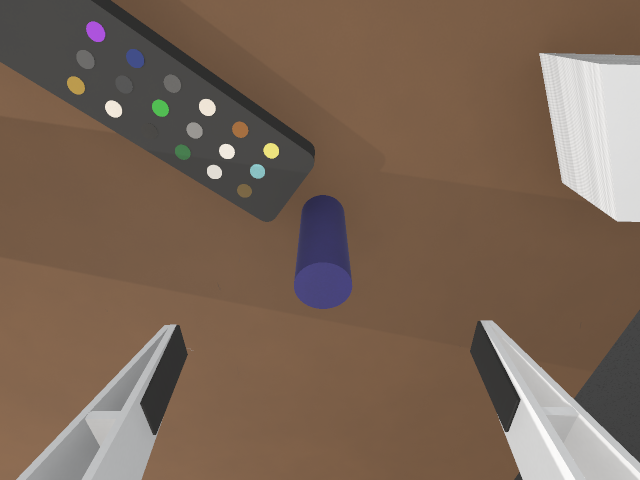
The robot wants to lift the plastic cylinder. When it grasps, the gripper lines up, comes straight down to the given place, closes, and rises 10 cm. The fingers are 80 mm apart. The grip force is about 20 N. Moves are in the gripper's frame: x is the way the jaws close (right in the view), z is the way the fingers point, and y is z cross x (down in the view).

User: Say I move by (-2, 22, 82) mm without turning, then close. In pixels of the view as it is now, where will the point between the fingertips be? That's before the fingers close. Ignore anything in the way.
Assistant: (322, 248)

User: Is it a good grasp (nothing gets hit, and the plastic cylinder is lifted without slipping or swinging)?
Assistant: Yes.

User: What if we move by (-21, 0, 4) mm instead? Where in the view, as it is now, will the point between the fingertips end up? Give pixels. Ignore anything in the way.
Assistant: (253, 328)

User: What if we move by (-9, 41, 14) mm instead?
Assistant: (303, 391)

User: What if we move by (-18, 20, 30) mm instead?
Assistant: (277, 317)

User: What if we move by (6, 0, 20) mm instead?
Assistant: (344, 292)
